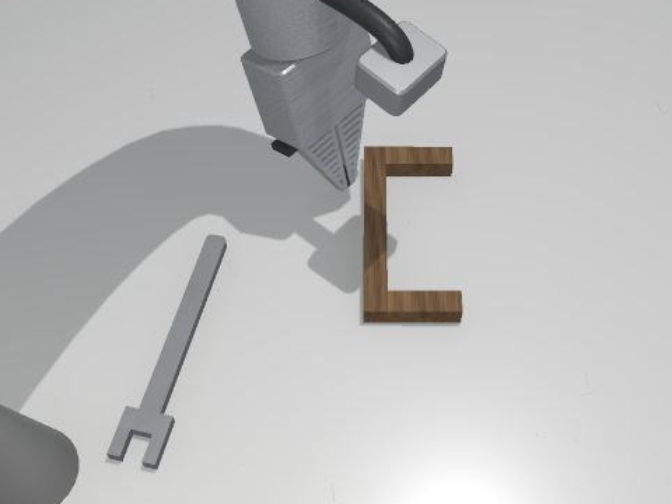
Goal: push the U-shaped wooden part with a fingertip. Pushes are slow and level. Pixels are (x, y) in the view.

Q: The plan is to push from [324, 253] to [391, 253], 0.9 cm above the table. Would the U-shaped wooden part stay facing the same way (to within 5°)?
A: No.
